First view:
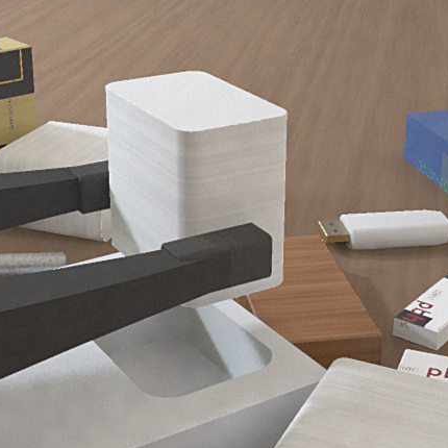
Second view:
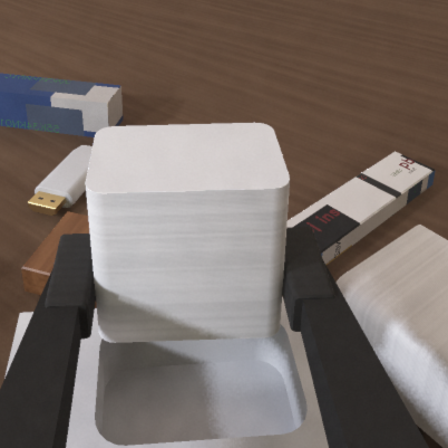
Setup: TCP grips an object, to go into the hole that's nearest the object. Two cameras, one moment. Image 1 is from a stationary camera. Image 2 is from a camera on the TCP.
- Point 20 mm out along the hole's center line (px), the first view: x=167, y=268
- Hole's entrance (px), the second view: x=197, y=372
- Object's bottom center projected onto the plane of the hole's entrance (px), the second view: x=188, y=345
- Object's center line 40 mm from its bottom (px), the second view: x=186, y=175
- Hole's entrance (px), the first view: x=168, y=334

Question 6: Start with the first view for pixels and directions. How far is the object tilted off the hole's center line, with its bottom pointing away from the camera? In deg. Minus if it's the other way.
0
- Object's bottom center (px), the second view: x=188, y=295
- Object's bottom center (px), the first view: x=193, y=260
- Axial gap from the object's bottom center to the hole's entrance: 19.1 mm

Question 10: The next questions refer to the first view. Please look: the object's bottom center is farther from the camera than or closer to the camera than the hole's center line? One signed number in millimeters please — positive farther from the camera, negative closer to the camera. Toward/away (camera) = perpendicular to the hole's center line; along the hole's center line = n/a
6.3

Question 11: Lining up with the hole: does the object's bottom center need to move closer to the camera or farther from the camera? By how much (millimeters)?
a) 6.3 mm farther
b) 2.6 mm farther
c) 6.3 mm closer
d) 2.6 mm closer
c
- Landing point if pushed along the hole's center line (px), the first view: x=194, y=322
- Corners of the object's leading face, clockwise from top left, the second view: x=107, y=259, x=264, y=255, x=283, y=337, x=96, y=343
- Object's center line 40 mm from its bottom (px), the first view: x=192, y=121

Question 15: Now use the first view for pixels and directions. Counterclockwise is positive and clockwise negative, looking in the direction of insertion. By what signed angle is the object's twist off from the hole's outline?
-2°
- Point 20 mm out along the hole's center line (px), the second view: x=197, y=319
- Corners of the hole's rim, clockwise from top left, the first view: x=62, y=310, x=178, y=277, x=285, y=360, x=156, y=405

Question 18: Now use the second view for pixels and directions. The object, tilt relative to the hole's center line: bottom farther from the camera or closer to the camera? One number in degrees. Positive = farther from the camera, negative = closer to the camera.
0

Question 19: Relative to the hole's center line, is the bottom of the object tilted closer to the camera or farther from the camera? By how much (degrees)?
0°
